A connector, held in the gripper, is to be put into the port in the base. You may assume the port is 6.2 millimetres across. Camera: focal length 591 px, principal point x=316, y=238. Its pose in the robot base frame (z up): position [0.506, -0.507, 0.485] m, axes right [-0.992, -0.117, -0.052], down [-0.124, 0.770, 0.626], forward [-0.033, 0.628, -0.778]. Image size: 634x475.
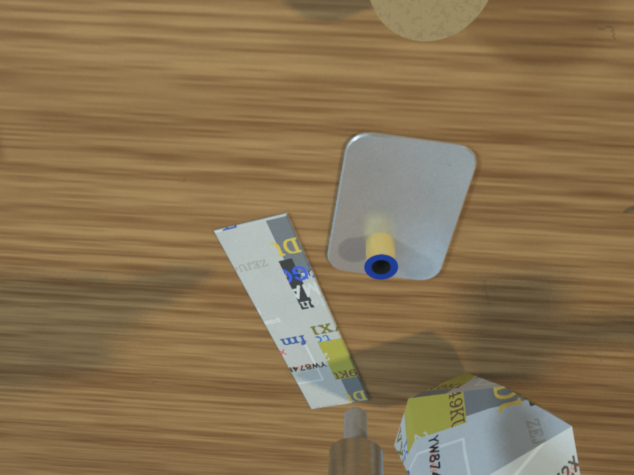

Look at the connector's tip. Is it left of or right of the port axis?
Left
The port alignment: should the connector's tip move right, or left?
Right
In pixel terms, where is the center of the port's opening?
x=381, y=267
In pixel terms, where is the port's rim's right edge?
x=390, y=266
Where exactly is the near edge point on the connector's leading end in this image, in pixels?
x=355, y=407
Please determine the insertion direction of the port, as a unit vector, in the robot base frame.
[0.00, 0.00, -1.00]
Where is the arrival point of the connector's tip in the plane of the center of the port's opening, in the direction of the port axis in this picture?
x=356, y=259
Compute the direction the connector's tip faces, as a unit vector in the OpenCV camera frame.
[0.06, -0.62, 0.78]
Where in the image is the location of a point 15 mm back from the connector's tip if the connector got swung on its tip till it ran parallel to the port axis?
x=355, y=469
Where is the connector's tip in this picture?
x=355, y=412
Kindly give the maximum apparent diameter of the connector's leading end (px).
16 px
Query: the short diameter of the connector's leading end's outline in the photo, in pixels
10 px
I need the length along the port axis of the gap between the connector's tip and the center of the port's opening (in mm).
57 mm
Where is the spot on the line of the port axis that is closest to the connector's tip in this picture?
x=388, y=420
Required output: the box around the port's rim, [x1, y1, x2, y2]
[371, 259, 390, 274]
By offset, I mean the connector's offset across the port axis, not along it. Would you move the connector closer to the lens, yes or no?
No
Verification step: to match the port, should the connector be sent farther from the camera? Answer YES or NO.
YES
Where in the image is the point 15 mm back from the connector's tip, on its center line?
x=355, y=468
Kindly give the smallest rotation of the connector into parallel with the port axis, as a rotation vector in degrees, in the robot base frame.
[-1, 0, 0]
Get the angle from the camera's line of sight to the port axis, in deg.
41.6 degrees
